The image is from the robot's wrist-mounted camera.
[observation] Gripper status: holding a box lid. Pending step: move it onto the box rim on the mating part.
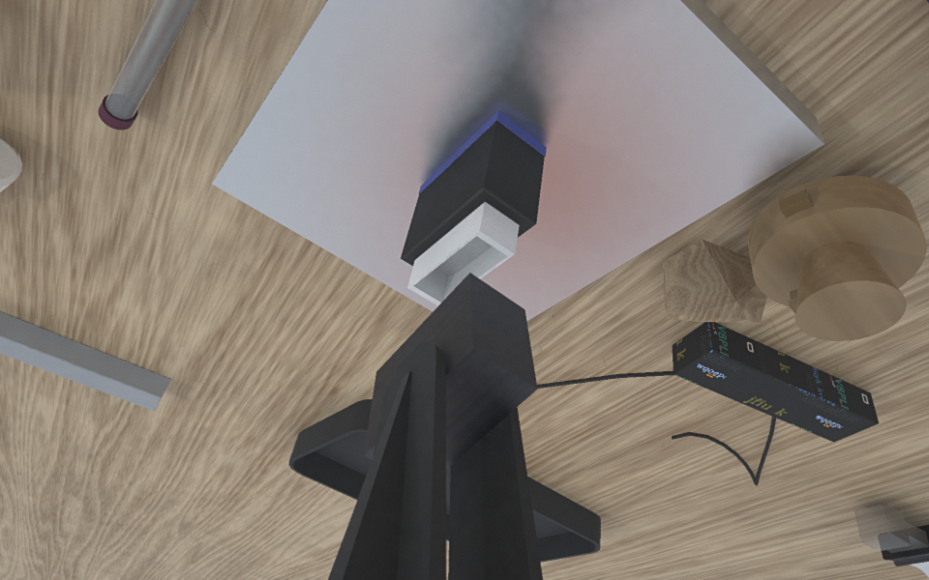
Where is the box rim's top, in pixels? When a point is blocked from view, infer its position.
(458, 271)
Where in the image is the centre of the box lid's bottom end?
(448, 340)
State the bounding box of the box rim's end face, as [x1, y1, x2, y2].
[407, 230, 514, 307]
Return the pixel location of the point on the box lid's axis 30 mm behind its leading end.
(447, 422)
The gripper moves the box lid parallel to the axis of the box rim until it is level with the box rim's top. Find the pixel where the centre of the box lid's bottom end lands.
(461, 276)
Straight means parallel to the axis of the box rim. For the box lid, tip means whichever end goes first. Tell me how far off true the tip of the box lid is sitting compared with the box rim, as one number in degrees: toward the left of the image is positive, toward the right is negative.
6.7°
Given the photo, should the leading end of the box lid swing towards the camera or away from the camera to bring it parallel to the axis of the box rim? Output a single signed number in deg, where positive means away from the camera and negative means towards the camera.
-18.7
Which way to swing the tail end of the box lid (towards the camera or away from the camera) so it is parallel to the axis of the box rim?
Away
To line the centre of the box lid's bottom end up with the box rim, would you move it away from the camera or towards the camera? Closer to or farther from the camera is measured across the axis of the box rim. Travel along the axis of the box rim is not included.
Towards
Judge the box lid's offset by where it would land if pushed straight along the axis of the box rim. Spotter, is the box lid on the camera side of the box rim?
No
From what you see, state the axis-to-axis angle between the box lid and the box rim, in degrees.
19.8°
